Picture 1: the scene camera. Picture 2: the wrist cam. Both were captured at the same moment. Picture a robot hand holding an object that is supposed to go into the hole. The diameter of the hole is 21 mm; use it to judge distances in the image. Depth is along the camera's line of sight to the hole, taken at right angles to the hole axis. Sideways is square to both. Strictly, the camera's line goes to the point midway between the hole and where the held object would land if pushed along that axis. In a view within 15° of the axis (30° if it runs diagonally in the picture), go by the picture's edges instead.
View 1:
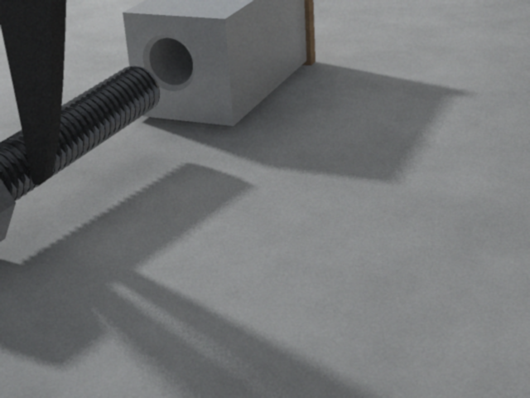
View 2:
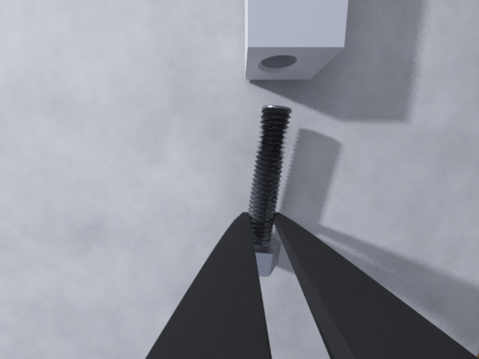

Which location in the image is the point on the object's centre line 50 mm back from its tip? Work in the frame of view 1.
x=61, y=137
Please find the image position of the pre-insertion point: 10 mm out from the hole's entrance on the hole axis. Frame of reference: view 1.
x=157, y=70
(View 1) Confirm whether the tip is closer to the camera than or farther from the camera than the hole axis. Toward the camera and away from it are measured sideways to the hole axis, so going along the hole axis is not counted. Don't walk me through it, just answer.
farther
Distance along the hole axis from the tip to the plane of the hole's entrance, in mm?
24.4 mm
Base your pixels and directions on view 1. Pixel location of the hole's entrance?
x=168, y=63
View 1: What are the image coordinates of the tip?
x=141, y=87
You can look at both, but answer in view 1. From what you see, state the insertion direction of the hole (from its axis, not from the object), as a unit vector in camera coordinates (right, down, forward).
[0.38, -0.43, 0.82]
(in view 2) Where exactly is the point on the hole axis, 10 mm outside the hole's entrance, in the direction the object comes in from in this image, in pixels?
x=278, y=82
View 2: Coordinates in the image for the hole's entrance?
x=278, y=64
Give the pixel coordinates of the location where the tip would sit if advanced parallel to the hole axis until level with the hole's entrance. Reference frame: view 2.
x=278, y=66
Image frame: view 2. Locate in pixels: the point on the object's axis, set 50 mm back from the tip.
x=265, y=183
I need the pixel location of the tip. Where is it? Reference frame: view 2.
x=276, y=108
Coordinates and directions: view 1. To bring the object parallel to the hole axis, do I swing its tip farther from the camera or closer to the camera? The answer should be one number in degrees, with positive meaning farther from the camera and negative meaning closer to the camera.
7
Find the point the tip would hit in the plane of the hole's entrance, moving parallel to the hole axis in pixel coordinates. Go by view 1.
x=169, y=67
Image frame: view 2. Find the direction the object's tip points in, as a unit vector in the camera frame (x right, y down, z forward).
[0.11, -0.97, -0.22]
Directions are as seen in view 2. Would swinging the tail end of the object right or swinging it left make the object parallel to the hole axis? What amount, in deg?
right, 7 degrees
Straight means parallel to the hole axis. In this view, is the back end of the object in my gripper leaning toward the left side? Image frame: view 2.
Yes
